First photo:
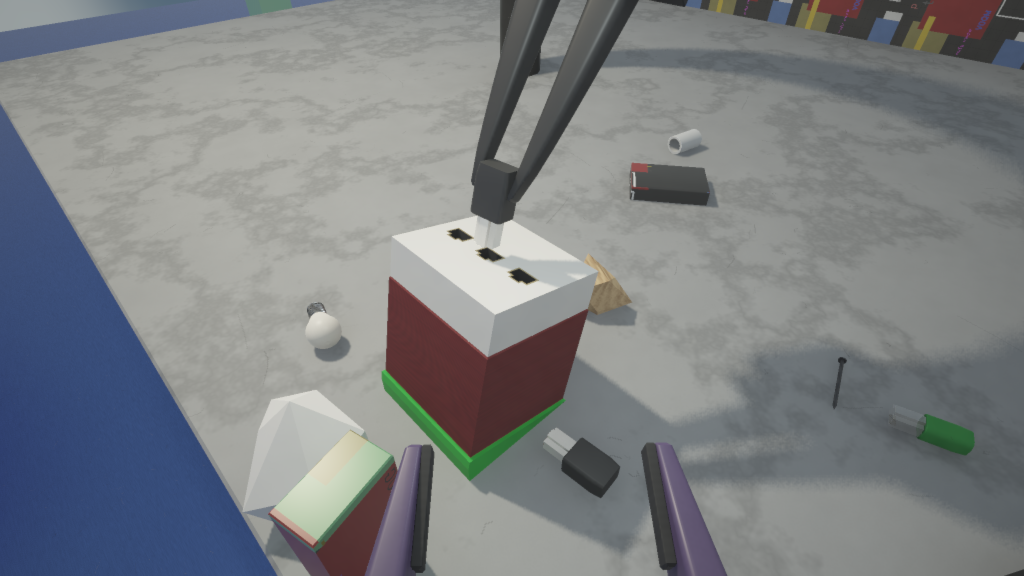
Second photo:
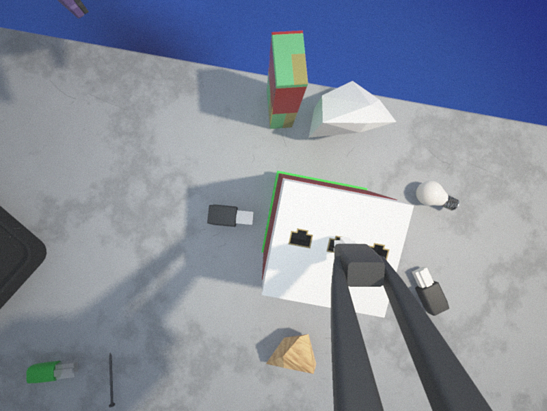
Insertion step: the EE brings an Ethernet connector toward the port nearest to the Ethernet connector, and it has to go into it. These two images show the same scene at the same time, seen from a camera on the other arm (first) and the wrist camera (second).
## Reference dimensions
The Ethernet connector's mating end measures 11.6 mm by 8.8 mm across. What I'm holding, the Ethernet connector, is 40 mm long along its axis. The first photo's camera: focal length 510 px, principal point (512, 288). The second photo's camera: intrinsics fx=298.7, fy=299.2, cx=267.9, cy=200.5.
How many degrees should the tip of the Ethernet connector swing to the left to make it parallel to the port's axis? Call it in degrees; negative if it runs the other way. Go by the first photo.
-1

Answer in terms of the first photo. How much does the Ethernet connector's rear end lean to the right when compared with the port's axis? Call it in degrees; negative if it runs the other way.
1

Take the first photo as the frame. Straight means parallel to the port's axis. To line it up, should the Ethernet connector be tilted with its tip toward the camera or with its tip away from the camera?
Tilt it 2° with its tip away from the camera.

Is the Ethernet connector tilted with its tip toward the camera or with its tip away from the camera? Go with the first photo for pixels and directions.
It's tilted 2° with its tip toward the camera.

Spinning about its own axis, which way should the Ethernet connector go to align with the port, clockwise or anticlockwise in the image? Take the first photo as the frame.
It should go clockwise.

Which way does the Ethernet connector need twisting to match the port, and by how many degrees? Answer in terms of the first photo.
Clockwise, 11°
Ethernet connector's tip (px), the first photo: (486, 243)
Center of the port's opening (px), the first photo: (490, 254)
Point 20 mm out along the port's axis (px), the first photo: (495, 218)
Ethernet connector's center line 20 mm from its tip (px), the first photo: (493, 206)
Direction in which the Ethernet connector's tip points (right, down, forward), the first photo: [-0.18, 0.85, 0.49]
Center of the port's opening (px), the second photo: (338, 246)
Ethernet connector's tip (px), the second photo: (344, 245)
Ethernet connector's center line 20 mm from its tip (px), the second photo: (353, 258)
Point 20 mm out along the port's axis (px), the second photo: (347, 257)
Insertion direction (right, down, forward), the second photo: [0.00, -0.14, 0.99]
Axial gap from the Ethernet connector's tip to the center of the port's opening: 6 mm
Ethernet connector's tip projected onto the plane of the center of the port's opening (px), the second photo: (341, 242)
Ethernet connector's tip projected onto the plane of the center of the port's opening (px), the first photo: (484, 254)

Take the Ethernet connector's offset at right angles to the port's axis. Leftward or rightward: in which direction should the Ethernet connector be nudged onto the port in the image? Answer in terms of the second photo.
Leftward

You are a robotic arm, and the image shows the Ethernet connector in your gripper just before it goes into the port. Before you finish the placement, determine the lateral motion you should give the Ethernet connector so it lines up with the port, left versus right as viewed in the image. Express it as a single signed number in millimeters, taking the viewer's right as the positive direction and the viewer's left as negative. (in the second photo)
-1 mm
